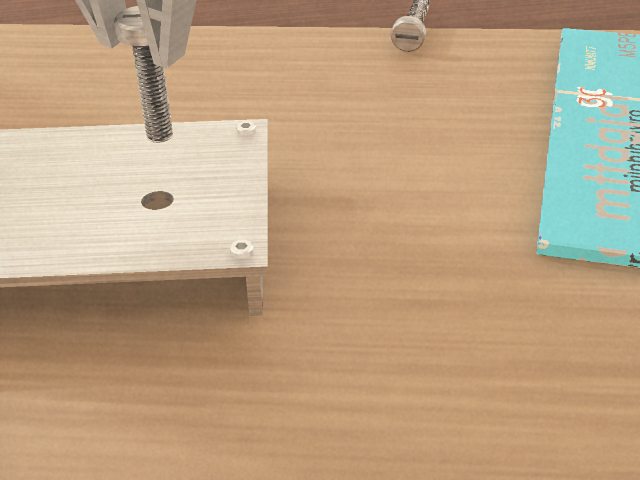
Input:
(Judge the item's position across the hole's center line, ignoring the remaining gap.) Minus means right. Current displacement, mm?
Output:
-2.7 mm

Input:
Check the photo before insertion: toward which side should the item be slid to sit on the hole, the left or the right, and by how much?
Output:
The left, 2.7 mm

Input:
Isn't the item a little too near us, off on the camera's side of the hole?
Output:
Yes

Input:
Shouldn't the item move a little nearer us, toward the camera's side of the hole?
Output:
No
